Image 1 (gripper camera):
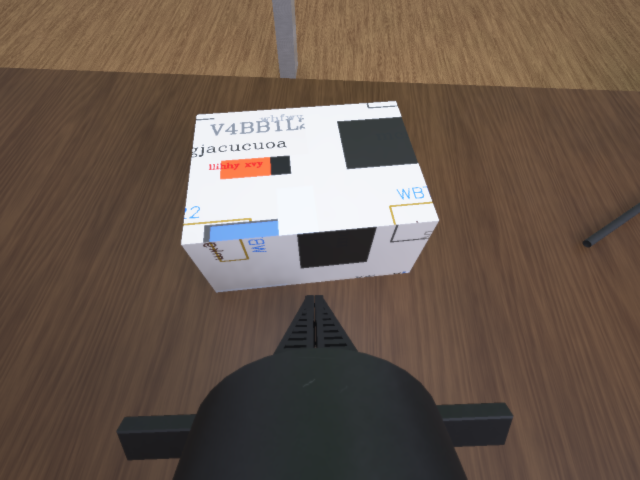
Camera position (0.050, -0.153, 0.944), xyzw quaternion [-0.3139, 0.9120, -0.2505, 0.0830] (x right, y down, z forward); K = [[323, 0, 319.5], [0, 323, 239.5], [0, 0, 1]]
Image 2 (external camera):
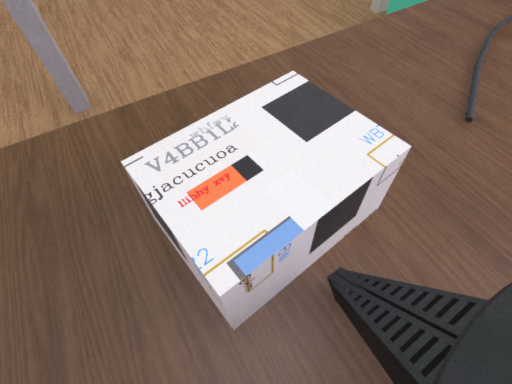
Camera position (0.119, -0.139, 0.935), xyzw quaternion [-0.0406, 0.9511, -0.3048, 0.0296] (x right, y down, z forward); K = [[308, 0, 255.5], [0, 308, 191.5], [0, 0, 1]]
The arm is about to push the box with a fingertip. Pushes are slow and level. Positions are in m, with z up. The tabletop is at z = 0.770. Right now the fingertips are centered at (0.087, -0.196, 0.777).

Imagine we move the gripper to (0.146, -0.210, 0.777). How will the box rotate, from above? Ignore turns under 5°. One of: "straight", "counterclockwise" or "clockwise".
clockwise

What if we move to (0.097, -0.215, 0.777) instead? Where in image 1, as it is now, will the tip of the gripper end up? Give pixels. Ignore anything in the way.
(320, 272)

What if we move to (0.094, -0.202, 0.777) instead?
(311, 292)
